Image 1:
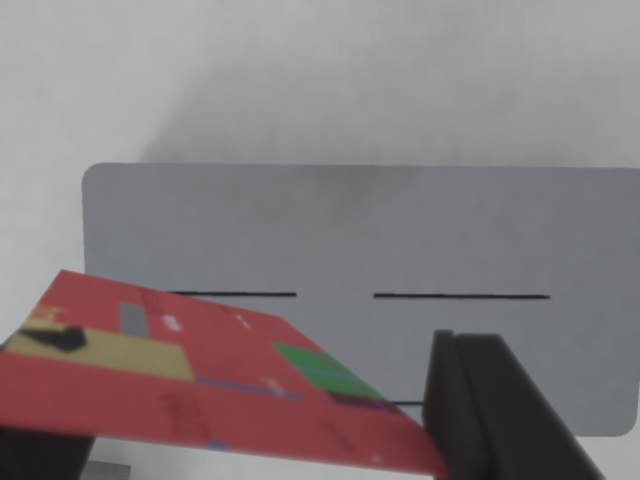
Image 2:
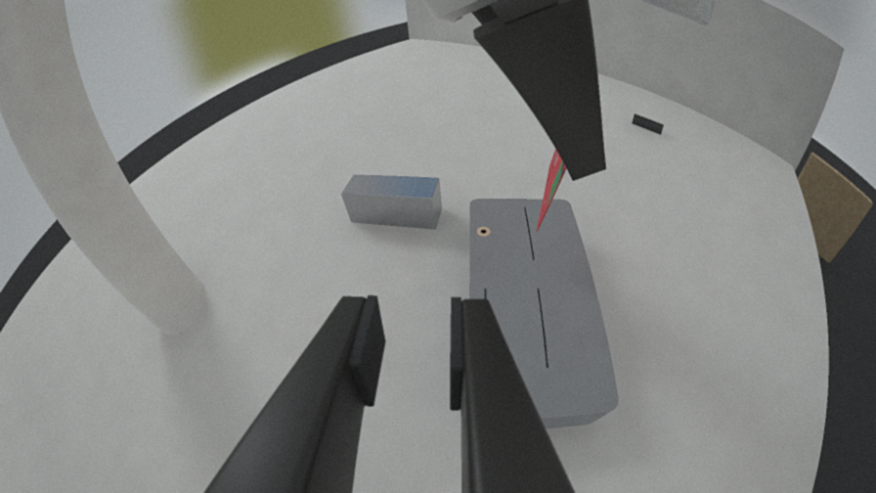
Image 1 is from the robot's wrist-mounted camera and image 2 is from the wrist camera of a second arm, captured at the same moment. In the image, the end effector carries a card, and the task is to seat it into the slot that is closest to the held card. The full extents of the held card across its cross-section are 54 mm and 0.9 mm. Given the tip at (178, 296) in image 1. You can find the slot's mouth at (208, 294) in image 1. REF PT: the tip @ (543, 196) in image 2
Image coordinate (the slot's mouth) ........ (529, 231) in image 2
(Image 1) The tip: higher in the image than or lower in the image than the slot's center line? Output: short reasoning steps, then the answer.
Tip at (178, 296), slot at (208, 294)
Gap along the axis ≈ 33.0 mm
Pushed straight in, it lands at (206, 273)
Its miss has a component of 20.4 px toward the top of the picture
Scale that way ≈ 3.21 px/mm
Offset = 20.4 / 3.21 = 6.4 mm
Final answer: Higher

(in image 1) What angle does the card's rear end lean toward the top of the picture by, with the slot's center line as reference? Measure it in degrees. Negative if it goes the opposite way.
1

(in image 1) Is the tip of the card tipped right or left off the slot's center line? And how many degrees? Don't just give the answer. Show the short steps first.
Tip at (178, 296)
50 mm back along its center line: (210, 352)
If it were straight, that would be at (94, 363)
The difference has a component of 110.4 px right
At about 6.33 px/mm, that's 110.4 / 6.33 = 17.4 mm
Its rear end leans asin(17.4 / 50) = 20° that way, so its tip points left
Final answer: Left, 20 deg

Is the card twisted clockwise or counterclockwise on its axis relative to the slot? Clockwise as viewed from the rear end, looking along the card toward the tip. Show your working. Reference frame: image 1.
Across its tip, its midline runs from (67, 272) to (274, 317)
Matched to the slot, that would run from (63, 302) to (278, 290)
So it's rolled about 16° clockwise
Final answer: Clockwise

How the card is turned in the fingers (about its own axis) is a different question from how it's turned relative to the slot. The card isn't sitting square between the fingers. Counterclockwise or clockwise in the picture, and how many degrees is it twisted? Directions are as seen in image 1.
Clockwise, 16°

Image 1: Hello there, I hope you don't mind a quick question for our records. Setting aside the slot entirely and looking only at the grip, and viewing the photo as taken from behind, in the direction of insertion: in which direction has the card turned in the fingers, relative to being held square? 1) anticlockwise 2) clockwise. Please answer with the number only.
2
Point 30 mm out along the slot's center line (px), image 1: (184, 318)
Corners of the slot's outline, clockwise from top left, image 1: (123, 291), (293, 293), (293, 296), (123, 295)
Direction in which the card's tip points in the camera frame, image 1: [-0.35, -0.08, 0.93]
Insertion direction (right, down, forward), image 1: [0.00, -0.11, 0.99]
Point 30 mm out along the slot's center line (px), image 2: (534, 200)
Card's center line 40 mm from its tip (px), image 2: (557, 162)
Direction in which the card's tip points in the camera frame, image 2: [0.05, 0.37, 0.93]
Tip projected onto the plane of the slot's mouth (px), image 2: (537, 230)
